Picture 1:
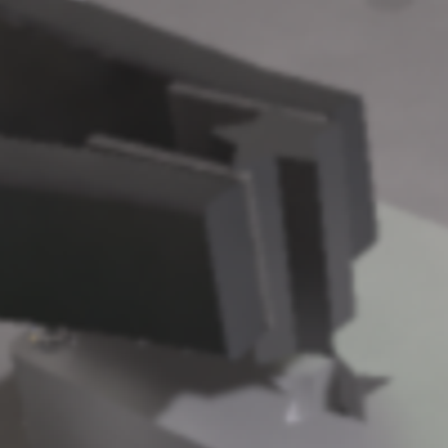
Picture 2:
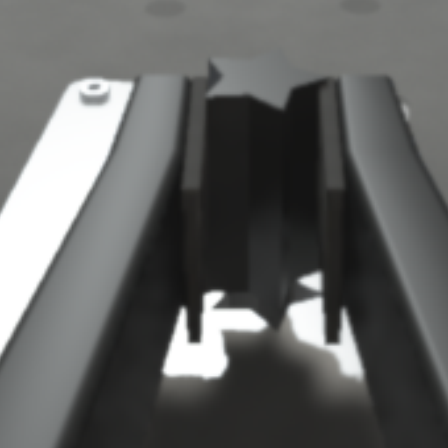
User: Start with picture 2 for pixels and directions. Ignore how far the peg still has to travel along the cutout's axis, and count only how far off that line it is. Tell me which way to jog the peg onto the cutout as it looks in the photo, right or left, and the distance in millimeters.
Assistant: Right, 0.7 millimeters
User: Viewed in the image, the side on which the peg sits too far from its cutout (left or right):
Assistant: Left
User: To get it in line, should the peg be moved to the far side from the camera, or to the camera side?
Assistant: To the far side from the camera, 5.6 mm.
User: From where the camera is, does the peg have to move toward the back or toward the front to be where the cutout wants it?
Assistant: back
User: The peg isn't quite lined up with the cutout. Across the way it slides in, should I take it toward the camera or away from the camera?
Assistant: away
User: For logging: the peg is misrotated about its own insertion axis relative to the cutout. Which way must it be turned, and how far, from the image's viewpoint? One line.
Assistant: clockwise 7 degrees
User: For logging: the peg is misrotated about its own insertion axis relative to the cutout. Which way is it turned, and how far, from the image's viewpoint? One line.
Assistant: counterclockwise 7 degrees
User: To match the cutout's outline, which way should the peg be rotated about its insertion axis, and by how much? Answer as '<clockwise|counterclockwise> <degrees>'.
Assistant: clockwise 7
